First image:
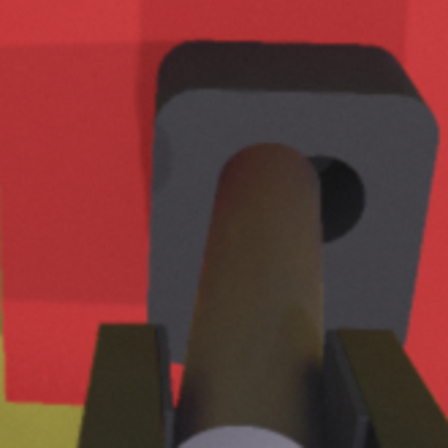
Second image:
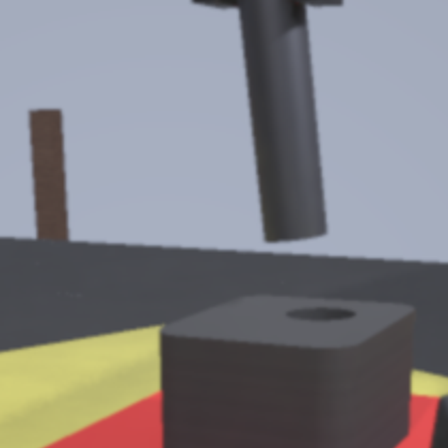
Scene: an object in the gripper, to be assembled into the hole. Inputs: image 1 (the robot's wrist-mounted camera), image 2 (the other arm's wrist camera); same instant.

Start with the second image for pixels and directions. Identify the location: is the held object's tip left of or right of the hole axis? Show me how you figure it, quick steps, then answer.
Leading end at (295, 237), hole at (320, 314)
Gap along the axis ≈ 16.5 mm
Pushed straight in, it lands at (295, 305)
Its miss has a component of 25.7 px left
Scale that way ≈ 4.21 px/mm
Offset = 25.7 / 4.21 = 6.1 mm
=> Left

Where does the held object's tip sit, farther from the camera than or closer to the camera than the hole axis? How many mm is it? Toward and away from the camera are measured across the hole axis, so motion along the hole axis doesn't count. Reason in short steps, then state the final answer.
The second image: leading end at (295, 237), hole at (320, 314)
The first image: leading end at (268, 189), hole at (316, 201)
Let g be the gap along the axis, d the offset away from the second image's camera, and s the offset to the right in the second image
s ≈ -6.1 mm
In the second image it looks 18.3 mm out along the axis: 0.98 g + 0.19 d = 18.3
In the first image it looks -3.6 mm out along the axis: 0.41 g - 0.91 d - 0.02 s = -3.6
Solving: g = 16.4 mm, d = 11.5 mm
=> 11.5 mm farther

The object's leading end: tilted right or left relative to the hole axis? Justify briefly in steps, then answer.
Leading end at (295, 237)
50 mm back along its center line: (273, 18)
If it were straight, that would be at (297, 15)
The difference has a component of 24.0 px left
At about 4.43 px/mm, that's 24.0 / 4.43 = 5.4 mm
Its rear end leans asin(5.4 / 50) = 6° that way, so its leading end points right
=> Right
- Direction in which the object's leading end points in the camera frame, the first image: [0.17, -0.47, 0.87]
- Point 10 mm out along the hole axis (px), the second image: (321, 271)
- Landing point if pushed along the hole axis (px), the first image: (260, 151)
